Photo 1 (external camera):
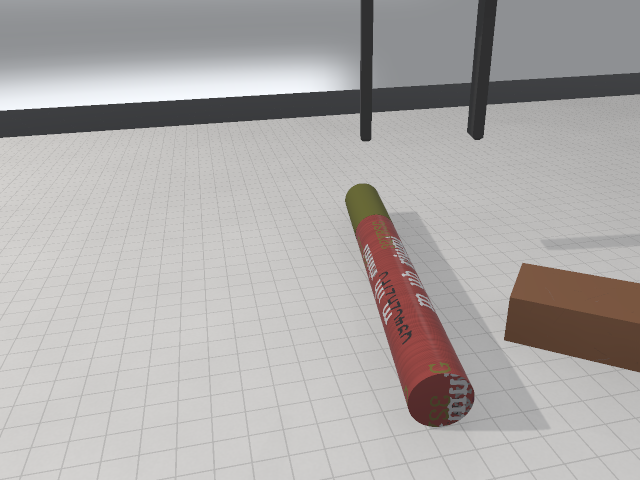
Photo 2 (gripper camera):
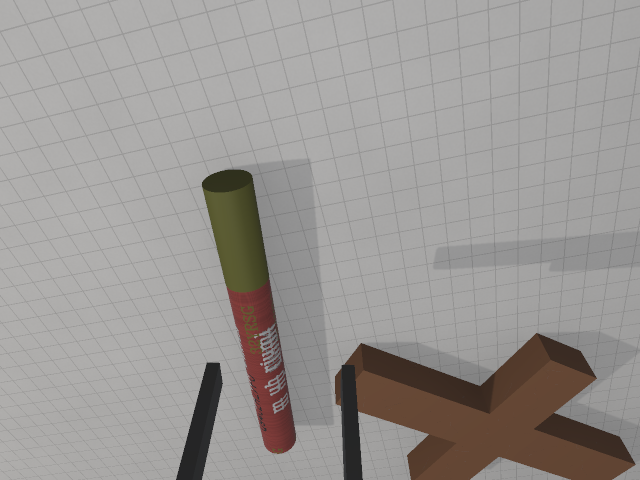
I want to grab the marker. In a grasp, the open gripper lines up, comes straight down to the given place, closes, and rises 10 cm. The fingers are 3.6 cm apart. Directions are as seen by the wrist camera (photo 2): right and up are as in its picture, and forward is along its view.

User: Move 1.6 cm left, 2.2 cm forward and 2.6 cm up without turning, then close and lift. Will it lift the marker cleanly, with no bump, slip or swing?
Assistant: No

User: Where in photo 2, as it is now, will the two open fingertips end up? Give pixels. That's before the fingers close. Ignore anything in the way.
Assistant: (188, 278) and (291, 280)

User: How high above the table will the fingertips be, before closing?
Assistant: 1.5 cm
